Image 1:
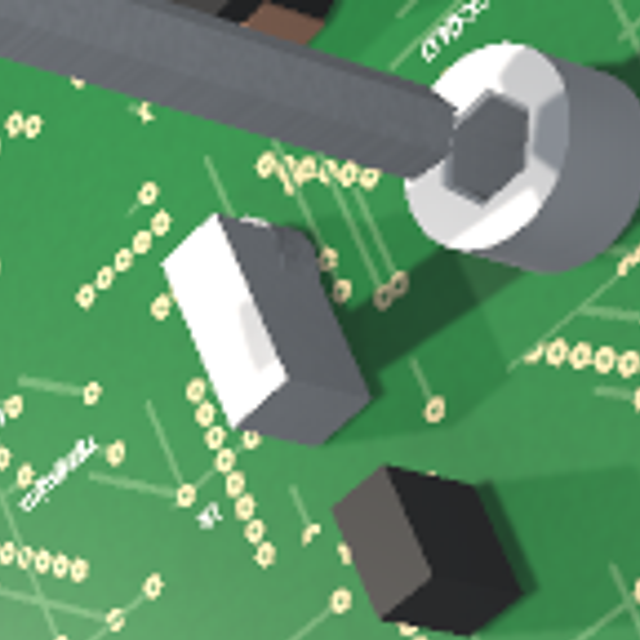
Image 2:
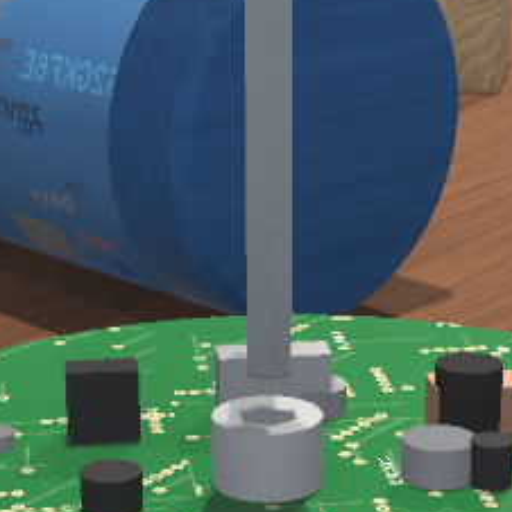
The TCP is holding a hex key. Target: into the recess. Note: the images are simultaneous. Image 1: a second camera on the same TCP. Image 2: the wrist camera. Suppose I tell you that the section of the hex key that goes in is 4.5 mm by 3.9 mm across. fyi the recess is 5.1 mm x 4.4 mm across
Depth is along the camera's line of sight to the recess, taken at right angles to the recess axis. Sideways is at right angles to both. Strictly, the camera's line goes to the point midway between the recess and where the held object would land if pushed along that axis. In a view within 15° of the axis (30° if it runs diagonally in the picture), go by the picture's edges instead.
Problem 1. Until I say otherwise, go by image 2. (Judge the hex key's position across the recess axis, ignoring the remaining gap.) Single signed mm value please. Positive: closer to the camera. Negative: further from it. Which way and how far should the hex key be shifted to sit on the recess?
0.6

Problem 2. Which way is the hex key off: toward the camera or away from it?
Away from the camera, 0.6 mm.

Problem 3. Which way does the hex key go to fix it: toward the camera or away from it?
Toward the camera, 0.6 mm.

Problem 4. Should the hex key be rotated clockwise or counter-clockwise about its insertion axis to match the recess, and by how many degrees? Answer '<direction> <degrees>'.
counter-clockwise 8
